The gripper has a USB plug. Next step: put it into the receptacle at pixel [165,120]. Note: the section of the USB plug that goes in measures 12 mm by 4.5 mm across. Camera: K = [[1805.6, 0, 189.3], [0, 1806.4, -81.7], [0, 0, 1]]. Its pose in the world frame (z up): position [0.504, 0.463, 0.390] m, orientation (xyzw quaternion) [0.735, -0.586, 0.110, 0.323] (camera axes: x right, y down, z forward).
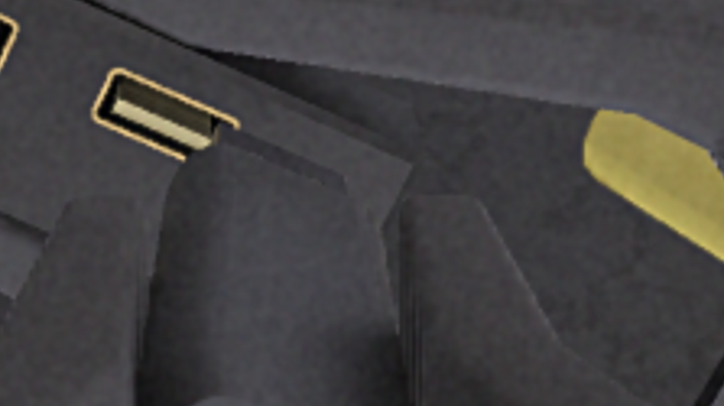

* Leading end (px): (272, 170)
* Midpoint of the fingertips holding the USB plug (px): (274, 344)
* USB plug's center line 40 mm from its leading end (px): (274, 377)
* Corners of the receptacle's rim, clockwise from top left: (115, 70), (236, 124), (214, 169), (94, 116)
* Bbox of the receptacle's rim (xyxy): [94, 70, 236, 169]
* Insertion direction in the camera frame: [0.02, -0.22, 0.98]
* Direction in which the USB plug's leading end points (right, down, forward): [0.04, -0.20, 0.98]
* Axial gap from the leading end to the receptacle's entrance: 14 mm
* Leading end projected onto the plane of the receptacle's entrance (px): (268, 117)
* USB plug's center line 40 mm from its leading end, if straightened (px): (286, 389)
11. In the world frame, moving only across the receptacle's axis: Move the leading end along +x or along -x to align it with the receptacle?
-x
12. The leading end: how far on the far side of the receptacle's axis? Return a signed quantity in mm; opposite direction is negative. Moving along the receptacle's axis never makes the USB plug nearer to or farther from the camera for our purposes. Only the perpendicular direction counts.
-1
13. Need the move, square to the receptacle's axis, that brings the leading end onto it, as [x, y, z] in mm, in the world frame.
[-3.2, 7.5, -5.4]
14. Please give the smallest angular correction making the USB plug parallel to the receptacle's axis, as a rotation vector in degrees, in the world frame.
[1, -1, 0]
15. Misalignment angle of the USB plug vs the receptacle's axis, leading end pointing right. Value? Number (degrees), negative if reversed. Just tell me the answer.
1.2
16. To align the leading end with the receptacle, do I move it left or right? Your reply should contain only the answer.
Left
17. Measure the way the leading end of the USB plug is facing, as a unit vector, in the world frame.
[-0.01, -0.60, -0.80]
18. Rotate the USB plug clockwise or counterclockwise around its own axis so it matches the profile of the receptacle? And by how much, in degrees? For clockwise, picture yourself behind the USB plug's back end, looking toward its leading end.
Clockwise, 0.8°
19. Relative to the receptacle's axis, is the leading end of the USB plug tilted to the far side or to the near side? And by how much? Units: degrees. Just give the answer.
Far side, 1.2°
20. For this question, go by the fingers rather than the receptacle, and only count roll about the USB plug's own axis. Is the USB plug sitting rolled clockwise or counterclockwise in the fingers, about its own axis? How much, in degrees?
Clockwise, 25.0°
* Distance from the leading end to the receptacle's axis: 10 mm
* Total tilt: 1.7°
